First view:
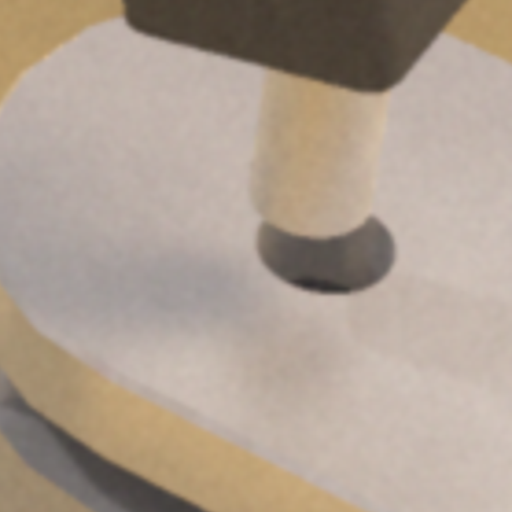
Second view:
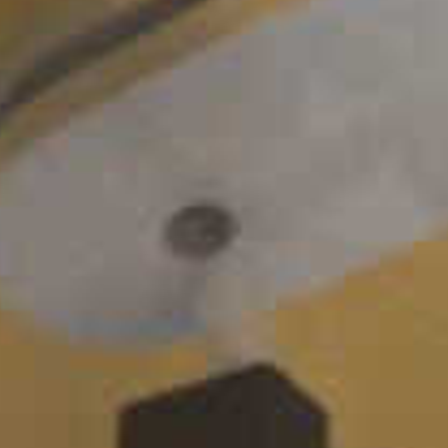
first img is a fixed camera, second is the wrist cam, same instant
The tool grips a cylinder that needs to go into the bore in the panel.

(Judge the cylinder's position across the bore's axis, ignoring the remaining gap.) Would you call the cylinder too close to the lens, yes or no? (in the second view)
No
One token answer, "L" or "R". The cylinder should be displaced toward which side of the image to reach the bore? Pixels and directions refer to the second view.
L
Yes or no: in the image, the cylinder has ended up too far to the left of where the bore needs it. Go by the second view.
No
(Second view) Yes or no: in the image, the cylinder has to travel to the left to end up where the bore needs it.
Yes
